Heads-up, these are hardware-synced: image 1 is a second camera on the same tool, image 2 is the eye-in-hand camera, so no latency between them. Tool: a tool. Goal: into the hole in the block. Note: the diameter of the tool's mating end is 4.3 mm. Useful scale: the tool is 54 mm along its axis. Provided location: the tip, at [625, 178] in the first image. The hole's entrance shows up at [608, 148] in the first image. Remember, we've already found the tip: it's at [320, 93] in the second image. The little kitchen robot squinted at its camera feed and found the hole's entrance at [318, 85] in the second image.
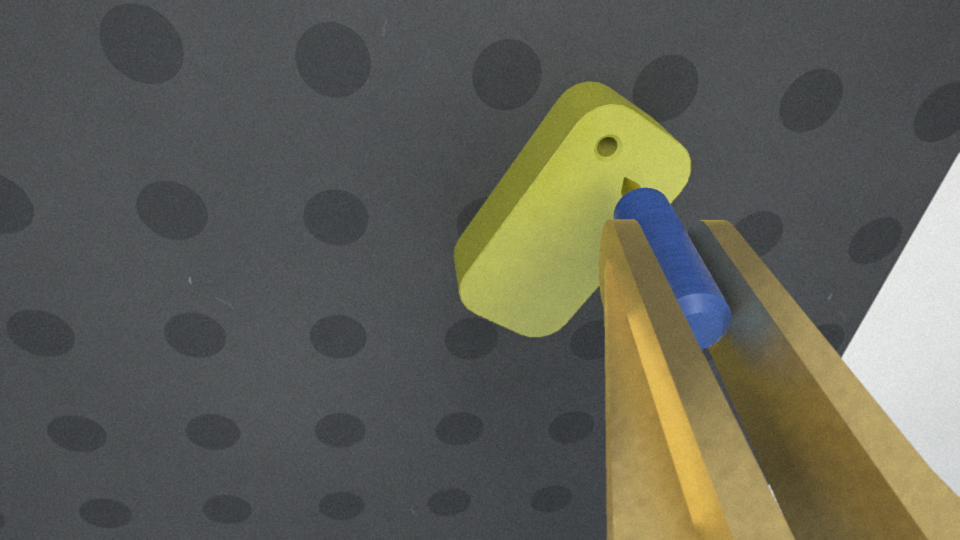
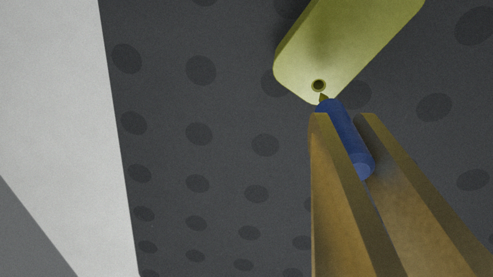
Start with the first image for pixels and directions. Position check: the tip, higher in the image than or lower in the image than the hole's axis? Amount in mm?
2.0 mm lower
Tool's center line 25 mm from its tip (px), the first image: [651, 233]
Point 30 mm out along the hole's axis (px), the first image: [652, 204]
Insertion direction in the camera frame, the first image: [-0.12, -0.54, 0.83]
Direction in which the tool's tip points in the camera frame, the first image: [0.01, -0.55, 0.84]
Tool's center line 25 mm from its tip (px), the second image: [334, 121]
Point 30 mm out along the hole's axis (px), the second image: [323, 115]
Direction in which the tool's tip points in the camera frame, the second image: [0.01, -0.55, 0.84]
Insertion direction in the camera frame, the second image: [0.13, -0.55, 0.83]
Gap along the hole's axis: 13.0 mm
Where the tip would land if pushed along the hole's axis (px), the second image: [318, 81]
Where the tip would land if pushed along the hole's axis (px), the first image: [608, 156]
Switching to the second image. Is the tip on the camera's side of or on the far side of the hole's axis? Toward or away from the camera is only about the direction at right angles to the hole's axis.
Camera's side
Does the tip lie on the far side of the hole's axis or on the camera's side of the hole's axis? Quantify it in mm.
2.0 mm to the camera's side
